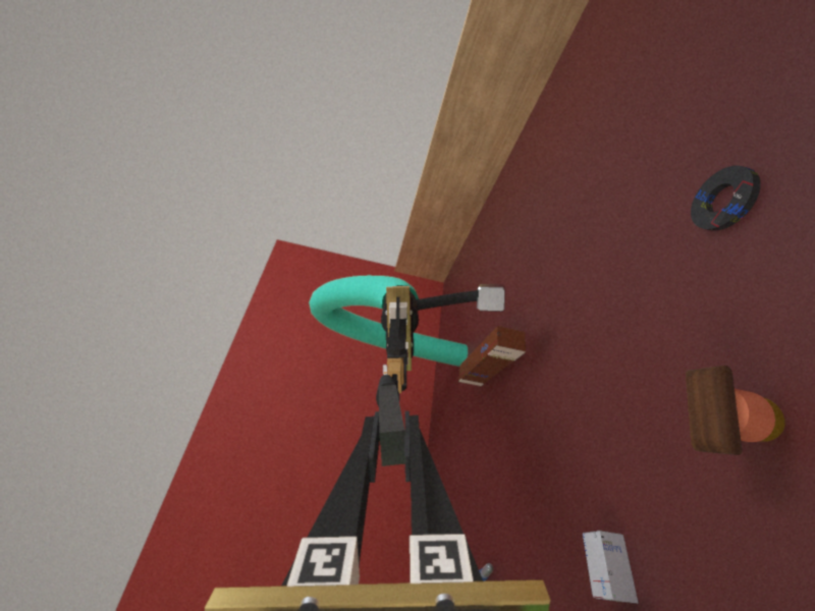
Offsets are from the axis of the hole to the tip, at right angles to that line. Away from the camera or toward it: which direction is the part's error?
Toward the camera.

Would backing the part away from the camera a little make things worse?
No

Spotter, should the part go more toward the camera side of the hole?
No

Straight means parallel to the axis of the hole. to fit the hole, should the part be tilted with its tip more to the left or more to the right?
right

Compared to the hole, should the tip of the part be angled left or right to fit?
Right.

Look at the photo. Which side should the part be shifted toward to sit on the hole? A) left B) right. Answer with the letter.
B

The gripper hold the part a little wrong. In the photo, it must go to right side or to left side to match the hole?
Right side

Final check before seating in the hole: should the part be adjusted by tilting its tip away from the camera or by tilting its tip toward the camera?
It should be adjusted by tilting its tip 4° away from the camera.

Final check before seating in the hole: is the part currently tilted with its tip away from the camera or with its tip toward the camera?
It is tilted with its tip 4° toward the camera.

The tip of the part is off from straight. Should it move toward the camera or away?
away
